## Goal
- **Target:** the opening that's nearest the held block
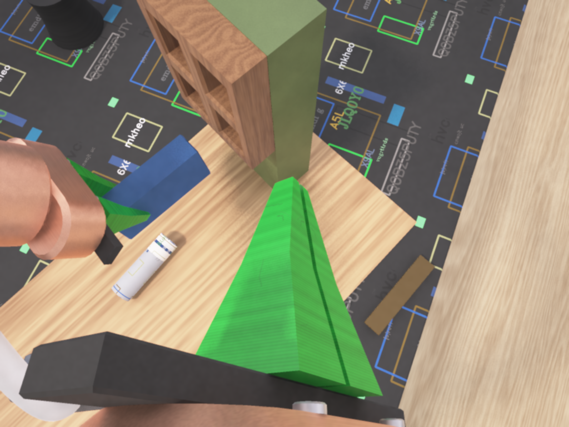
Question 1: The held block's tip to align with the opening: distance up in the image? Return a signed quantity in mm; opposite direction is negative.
-2.2
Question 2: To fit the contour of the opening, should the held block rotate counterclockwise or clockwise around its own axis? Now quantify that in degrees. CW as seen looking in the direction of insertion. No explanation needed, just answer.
9° clockwise
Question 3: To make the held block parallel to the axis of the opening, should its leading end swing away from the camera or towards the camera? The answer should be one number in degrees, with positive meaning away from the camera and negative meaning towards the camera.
0
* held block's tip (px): (196, 154)
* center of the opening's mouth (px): (227, 132)
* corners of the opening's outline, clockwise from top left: (210, 106), (236, 132), (243, 155), (220, 132)
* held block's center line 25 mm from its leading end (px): (169, 176)
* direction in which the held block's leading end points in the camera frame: [0.74, -0.65, 0.17]
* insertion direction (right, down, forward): [0.74, -0.65, 0.17]
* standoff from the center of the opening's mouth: 26.4 mm
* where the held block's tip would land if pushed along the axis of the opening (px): (224, 131)
